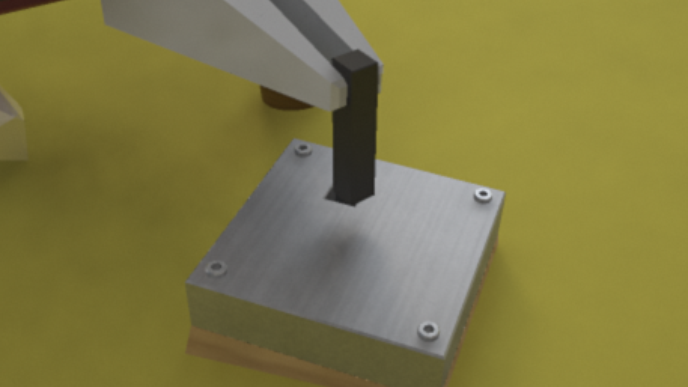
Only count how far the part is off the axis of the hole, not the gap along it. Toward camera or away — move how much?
8.7 mm away from the camera.
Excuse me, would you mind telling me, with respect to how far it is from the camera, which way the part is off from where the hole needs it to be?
Too near the camera
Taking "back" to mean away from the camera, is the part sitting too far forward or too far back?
too far forward
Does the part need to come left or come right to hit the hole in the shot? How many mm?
Left, 2.2 mm
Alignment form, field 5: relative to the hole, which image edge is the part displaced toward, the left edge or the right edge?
Right edge
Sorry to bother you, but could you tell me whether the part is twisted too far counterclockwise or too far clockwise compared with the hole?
Clockwise
